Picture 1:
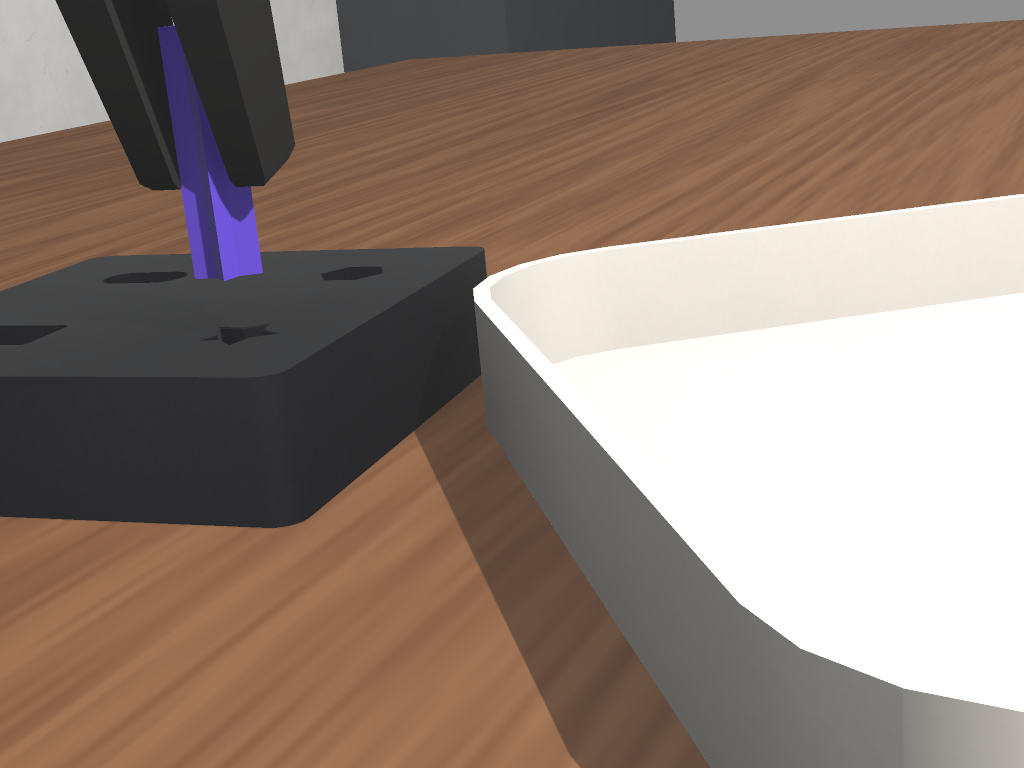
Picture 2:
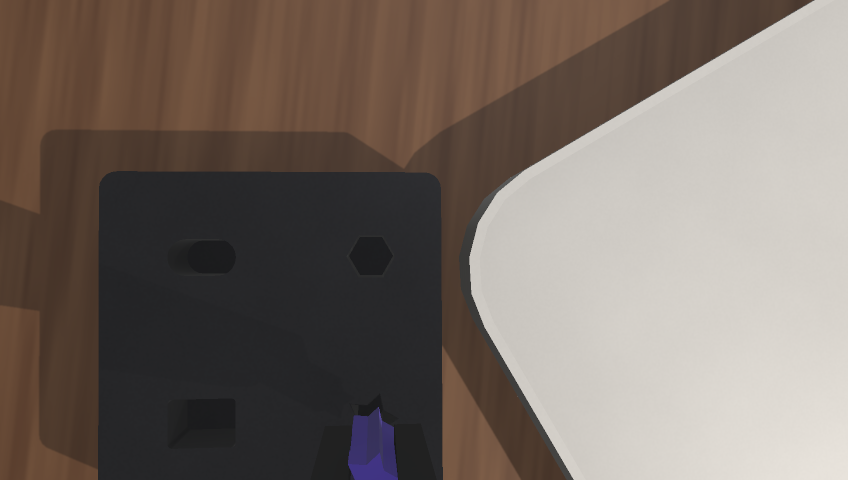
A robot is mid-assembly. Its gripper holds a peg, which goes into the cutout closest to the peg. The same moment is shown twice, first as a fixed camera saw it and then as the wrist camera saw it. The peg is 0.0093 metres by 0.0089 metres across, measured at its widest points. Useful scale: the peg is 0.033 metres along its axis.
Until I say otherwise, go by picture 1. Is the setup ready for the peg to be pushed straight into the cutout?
Yes. It's lined up and straight, so guide it straight in.
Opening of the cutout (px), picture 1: (238, 333)
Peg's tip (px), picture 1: (231, 273)
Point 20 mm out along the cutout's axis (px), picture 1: (217, 190)
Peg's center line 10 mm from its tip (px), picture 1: (220, 201)
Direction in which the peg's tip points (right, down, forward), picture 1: [0.09, 0.96, 0.27]
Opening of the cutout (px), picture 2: (371, 419)
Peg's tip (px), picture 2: (371, 427)
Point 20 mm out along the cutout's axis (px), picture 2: (371, 444)
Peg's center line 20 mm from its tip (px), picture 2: (371, 455)
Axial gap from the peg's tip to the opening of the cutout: 8 mm
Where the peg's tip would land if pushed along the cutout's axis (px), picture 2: (371, 418)
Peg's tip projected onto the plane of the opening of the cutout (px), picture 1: (239, 333)
